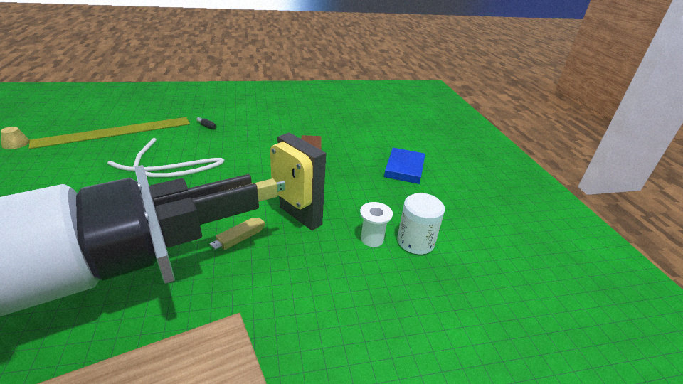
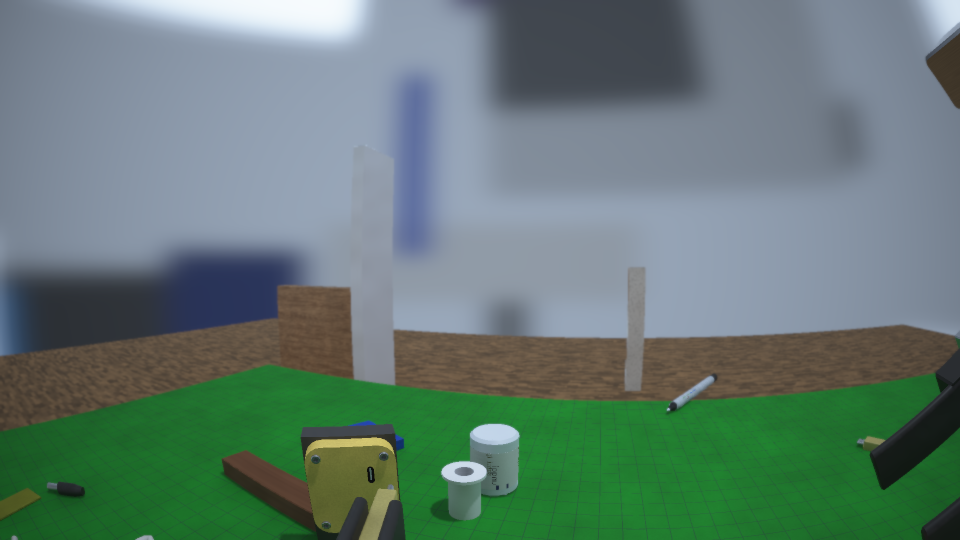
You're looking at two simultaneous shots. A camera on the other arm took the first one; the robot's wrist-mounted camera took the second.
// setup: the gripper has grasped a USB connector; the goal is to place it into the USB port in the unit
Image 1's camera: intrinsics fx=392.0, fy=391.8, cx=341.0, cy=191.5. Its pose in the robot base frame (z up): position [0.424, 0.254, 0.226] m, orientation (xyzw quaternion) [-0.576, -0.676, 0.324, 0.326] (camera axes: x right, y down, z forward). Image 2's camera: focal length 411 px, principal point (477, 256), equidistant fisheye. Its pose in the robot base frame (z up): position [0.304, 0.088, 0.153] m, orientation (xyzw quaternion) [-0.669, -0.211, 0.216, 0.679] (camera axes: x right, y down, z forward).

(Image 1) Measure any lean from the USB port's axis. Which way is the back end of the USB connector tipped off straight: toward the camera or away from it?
The back end is tipped away from the camera.
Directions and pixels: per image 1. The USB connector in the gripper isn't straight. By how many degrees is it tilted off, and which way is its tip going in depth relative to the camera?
14°, tip toward the camera
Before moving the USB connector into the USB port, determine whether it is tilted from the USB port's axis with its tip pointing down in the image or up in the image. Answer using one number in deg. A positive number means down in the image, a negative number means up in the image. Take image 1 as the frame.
10
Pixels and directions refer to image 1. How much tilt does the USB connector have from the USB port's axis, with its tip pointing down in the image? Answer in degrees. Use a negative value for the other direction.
10
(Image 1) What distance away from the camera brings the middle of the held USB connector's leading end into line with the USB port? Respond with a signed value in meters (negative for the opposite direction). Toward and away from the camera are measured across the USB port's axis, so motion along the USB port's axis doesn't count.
0.0051
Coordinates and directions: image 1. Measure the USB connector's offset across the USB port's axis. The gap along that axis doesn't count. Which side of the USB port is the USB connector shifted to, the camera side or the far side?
The camera side, 5.1 mm.
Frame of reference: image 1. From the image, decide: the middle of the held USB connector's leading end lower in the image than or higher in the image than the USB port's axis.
Lower
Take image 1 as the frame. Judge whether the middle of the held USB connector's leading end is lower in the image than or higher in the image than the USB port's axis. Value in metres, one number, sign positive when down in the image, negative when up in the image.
0.0054
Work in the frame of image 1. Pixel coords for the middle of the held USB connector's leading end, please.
(284, 185)
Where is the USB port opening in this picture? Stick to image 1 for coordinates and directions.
(293, 173)
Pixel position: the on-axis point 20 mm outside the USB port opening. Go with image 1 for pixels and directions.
(273, 182)
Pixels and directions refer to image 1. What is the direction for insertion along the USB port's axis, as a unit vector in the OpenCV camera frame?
[0.69, -0.38, 0.61]
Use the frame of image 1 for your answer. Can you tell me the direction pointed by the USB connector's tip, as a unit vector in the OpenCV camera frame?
[0.87, -0.25, 0.42]
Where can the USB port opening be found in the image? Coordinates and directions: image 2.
(370, 474)
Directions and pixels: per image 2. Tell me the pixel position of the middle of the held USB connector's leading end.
(391, 492)
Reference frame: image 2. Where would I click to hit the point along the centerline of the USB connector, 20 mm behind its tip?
(382, 518)
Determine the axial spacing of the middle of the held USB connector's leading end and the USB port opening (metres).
0.0155
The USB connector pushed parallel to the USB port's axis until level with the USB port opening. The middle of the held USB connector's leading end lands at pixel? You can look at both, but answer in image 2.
(387, 475)
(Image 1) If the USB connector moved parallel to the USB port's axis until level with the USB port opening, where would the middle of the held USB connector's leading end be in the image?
(300, 177)
